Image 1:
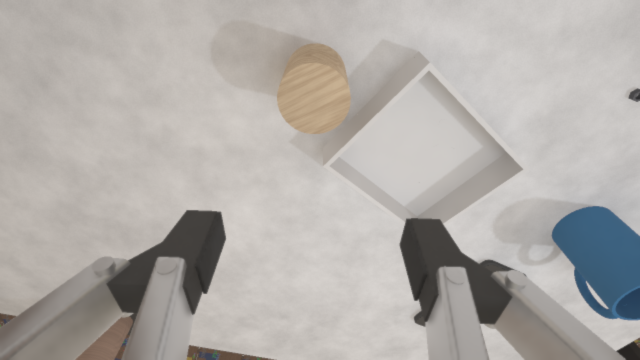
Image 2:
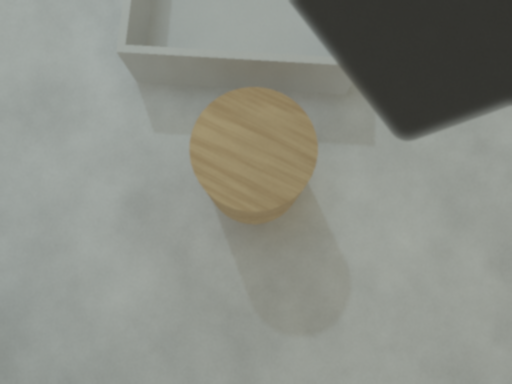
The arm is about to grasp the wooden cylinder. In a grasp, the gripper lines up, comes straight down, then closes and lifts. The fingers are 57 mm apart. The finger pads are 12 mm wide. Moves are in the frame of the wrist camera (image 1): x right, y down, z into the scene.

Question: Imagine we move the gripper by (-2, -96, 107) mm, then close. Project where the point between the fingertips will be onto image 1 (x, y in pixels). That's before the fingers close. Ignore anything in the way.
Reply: (313, 57)

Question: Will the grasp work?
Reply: No
